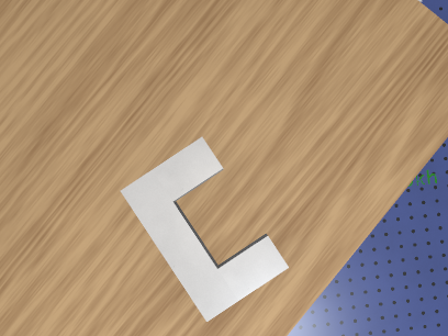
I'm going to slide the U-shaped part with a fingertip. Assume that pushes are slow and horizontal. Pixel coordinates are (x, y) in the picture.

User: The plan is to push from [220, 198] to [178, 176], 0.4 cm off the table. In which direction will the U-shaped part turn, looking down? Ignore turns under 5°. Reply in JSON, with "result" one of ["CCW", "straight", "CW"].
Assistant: {"result": "CCW"}
